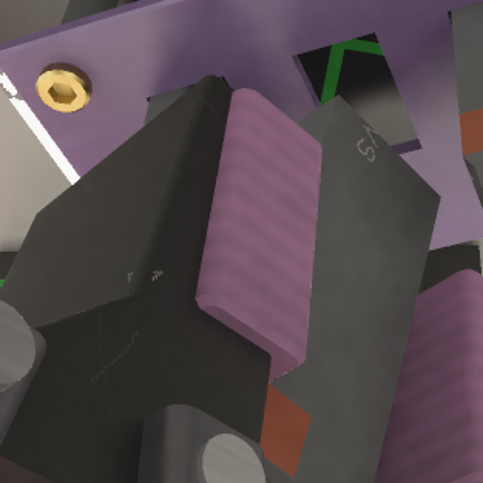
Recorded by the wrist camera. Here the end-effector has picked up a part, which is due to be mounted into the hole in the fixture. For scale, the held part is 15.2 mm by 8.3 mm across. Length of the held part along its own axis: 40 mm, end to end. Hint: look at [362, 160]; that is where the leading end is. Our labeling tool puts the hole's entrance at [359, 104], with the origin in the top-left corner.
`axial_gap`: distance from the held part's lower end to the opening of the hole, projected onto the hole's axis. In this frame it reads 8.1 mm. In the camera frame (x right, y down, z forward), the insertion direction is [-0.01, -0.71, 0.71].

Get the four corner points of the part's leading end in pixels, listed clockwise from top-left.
[292, 129], [340, 98], [431, 190], [383, 215]

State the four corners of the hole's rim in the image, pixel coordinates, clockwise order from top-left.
[291, 56], [374, 32], [422, 148], [345, 168]

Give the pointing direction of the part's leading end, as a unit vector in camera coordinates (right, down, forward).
[0.18, -0.69, 0.70]

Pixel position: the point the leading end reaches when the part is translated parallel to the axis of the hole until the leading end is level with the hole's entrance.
[363, 109]

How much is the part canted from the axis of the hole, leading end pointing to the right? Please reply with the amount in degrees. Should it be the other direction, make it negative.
11

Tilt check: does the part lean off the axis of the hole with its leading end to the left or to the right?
right

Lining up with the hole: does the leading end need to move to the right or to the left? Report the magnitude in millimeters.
0.5 mm left

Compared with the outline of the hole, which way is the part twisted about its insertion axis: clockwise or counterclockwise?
It's twisted counterclockwise.

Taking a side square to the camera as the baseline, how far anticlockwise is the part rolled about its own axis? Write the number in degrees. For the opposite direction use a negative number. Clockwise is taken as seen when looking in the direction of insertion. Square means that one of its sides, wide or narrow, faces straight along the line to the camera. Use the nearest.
-33

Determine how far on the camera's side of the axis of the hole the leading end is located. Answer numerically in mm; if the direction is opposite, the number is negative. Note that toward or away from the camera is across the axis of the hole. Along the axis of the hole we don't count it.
-0.8

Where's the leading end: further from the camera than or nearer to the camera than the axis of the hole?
further

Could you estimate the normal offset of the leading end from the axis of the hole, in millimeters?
0.9
